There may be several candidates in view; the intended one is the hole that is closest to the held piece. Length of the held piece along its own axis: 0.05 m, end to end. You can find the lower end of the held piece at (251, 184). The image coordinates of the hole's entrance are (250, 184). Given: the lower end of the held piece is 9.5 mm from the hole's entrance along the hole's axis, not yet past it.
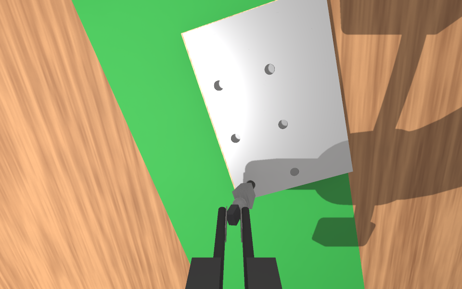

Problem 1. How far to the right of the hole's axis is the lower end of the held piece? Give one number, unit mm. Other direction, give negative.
1.3

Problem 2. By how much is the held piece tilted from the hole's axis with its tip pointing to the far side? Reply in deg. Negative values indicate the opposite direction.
-4.7

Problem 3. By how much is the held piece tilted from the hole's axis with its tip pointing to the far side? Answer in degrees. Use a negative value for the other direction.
-4.7

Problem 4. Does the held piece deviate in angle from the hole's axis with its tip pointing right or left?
right

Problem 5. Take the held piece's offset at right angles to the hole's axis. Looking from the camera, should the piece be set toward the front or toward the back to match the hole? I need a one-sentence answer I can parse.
It should be set toward the back.

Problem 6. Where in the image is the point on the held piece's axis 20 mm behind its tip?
(244, 196)

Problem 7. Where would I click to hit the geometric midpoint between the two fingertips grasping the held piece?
(233, 212)

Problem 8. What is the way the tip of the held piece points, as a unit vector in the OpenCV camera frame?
[0.39, -0.41, 0.83]

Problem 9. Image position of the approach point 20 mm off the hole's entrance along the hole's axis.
(251, 194)

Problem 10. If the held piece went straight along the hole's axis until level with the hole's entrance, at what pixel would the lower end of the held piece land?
(250, 179)

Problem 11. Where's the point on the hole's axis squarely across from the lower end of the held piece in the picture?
(250, 188)
